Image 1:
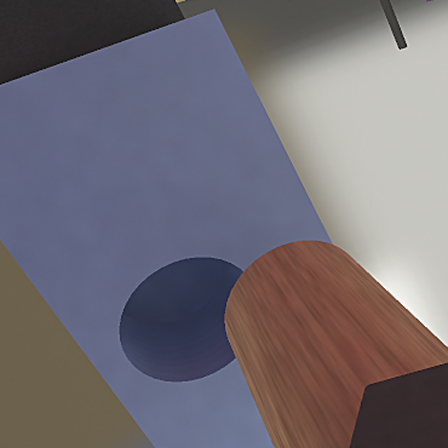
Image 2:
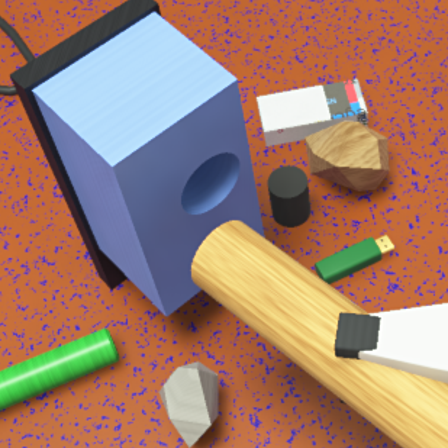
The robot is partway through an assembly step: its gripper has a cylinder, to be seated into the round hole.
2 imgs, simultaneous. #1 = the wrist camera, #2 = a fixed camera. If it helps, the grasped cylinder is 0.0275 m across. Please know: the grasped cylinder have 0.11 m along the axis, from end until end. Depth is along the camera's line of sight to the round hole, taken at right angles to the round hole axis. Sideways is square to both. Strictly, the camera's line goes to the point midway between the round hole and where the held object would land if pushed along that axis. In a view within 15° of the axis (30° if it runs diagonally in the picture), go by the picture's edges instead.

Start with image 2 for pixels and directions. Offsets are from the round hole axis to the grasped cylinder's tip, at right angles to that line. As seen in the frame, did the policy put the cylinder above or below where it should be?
Below
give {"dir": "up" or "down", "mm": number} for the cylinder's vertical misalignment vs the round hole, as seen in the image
{"dir": "down", "mm": 16.4}
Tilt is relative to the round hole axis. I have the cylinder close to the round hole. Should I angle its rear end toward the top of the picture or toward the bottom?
Bottom
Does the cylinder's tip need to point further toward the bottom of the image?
No
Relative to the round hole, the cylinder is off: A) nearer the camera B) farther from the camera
A
